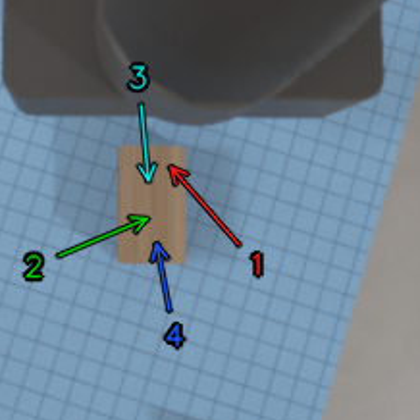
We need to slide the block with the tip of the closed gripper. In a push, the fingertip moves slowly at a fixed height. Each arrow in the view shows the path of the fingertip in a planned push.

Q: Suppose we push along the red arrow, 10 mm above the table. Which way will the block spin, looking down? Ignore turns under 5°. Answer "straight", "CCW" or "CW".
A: CCW
